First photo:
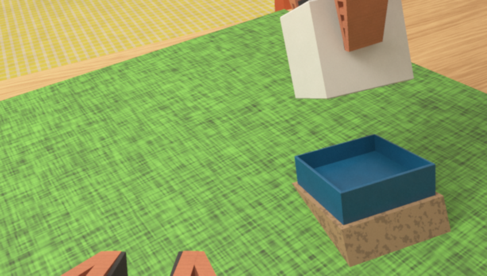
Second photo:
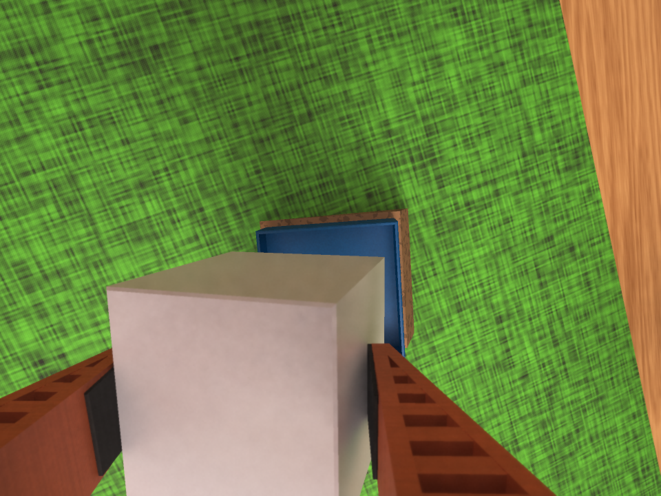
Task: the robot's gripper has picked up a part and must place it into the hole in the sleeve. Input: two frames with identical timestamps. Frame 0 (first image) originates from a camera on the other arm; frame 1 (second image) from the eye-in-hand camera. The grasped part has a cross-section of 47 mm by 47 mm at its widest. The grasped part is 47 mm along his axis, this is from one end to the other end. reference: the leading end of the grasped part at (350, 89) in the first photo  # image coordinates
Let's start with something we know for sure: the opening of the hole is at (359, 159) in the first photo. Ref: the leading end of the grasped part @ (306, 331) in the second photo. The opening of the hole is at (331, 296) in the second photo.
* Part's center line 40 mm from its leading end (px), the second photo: (235, 399)
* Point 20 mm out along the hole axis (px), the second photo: (327, 311)
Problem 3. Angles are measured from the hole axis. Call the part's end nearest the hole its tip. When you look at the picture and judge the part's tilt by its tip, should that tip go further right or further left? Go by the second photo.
The tip should go further left.
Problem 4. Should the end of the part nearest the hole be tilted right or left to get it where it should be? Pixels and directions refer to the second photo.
left
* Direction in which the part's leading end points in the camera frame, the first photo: [0.21, 0.97, 0.13]
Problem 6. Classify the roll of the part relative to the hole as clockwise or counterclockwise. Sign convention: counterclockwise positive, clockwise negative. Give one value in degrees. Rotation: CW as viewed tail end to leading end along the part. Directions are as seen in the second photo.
-4
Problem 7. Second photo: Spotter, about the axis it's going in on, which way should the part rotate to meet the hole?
Counterclockwise
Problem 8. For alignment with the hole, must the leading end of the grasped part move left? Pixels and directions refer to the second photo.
No
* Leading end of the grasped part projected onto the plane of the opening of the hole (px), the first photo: (355, 156)
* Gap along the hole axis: 39.5 mm
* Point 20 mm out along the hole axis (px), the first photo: (357, 126)
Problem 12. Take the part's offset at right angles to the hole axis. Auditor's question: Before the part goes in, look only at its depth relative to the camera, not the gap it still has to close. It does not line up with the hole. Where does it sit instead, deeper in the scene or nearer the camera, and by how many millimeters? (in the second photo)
Deeper in the scene, 1.8 mm
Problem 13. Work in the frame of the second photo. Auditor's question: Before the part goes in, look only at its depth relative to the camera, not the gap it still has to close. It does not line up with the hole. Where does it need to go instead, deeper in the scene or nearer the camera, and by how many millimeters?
Nearer the camera, 1.8 mm
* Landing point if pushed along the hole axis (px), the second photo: (319, 296)
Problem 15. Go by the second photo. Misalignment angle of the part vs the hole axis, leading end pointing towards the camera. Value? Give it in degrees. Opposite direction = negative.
5
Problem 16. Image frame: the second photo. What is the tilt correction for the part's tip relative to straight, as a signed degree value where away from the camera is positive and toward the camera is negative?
+5°
